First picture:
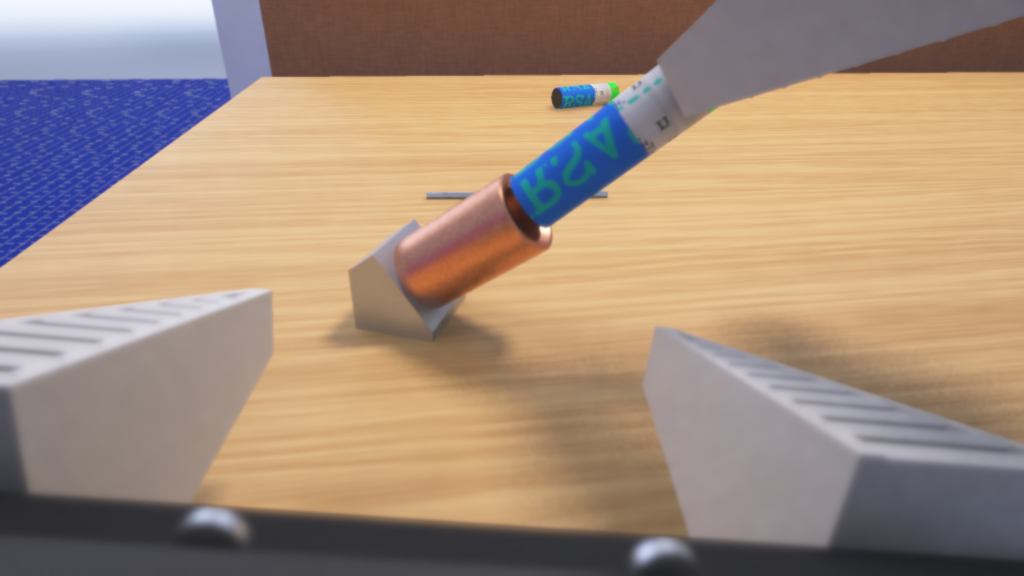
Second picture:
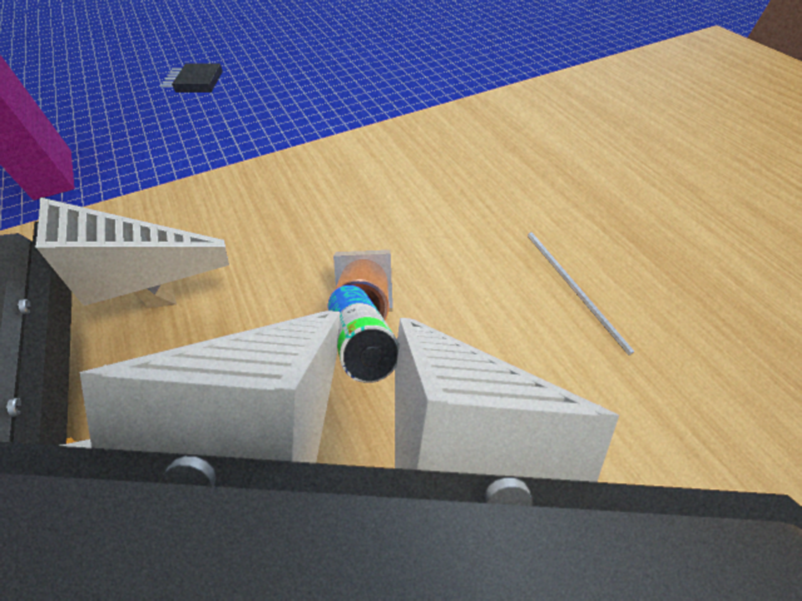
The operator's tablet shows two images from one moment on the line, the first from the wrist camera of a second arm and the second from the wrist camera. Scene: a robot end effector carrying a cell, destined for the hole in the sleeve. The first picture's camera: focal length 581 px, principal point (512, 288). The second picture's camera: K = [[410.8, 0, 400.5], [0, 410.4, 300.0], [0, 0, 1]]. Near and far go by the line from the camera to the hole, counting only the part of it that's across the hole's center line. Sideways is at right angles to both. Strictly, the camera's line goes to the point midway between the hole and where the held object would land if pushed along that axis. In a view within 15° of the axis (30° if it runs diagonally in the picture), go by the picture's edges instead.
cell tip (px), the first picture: (527, 204)
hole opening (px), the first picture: (528, 211)
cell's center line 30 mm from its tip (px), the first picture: (639, 122)
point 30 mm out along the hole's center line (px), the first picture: (639, 145)
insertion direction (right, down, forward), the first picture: [-0.78, 0.40, 0.47]
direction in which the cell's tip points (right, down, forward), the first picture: [-0.78, 0.53, 0.33]
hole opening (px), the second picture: (359, 307)
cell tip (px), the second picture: (348, 305)
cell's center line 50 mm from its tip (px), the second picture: (370, 355)
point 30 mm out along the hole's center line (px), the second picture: (354, 341)
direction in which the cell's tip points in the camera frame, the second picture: [-0.23, -0.22, 0.95]
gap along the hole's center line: 2.6 mm
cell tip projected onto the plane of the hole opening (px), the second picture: (349, 302)
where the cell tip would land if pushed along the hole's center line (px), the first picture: (519, 209)

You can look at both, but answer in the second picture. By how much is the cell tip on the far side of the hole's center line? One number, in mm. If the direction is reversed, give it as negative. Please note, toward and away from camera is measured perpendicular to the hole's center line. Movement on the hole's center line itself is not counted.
-1.1

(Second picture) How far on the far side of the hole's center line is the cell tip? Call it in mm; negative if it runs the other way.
-1.1

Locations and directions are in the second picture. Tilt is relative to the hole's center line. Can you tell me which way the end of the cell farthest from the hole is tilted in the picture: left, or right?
Right

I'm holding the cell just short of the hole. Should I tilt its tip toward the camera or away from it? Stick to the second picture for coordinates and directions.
Toward the camera.

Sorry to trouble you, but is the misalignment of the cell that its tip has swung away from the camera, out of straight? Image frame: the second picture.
Yes

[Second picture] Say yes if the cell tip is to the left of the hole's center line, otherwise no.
yes

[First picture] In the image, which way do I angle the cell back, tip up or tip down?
Tip up
